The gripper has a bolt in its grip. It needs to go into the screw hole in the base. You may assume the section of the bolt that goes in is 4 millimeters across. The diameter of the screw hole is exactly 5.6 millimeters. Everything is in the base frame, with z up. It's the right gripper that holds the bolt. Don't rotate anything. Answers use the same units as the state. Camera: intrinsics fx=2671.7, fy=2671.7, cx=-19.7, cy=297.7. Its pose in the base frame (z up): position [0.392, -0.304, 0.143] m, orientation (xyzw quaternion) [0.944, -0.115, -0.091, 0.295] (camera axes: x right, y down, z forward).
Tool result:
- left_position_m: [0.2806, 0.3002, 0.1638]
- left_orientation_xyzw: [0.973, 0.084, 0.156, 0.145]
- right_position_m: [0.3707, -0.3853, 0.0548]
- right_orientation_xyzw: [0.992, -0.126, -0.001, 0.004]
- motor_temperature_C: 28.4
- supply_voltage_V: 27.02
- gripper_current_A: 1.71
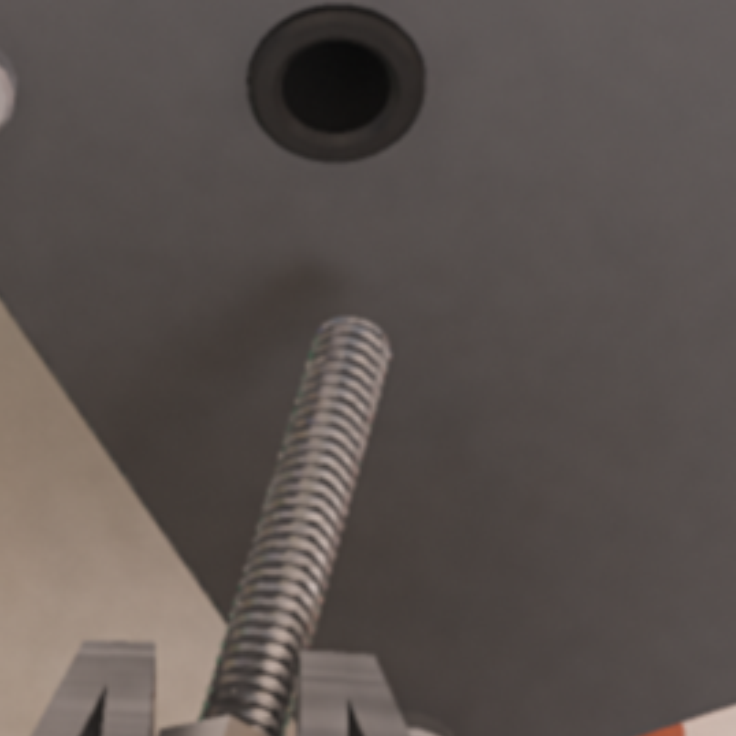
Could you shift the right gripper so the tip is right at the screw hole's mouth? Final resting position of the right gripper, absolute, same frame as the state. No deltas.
[0.3720, -0.3746, 0.0478]
